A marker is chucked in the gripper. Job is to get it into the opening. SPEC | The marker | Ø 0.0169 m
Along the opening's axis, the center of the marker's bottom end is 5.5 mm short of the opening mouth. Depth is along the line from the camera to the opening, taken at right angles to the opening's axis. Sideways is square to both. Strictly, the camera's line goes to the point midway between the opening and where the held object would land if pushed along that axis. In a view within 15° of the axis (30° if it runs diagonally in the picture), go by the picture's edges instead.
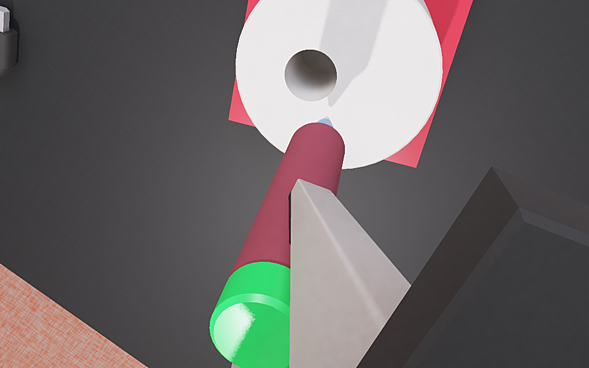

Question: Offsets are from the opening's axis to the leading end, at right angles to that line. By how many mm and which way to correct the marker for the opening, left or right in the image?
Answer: 10.7 mm left
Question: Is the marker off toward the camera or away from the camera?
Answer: away from the camera
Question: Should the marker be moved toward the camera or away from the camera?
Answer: toward the camera
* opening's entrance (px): (310, 75)
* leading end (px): (326, 118)
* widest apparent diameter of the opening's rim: 53 px
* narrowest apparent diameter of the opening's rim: 51 px
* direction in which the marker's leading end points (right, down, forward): [0.15, -0.42, 0.89]
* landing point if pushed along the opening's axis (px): (328, 113)
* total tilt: 0°
